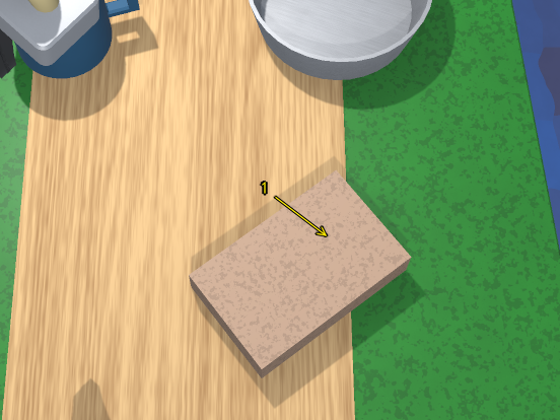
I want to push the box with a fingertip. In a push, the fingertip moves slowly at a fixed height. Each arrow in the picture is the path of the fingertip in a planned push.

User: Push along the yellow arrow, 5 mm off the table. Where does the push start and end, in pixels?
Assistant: From (275, 197) to (325, 235)

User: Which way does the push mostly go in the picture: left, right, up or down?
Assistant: right

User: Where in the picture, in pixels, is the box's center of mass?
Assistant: (299, 272)

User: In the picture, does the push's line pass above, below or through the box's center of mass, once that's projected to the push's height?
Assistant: Above it

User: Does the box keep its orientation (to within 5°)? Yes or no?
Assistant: No
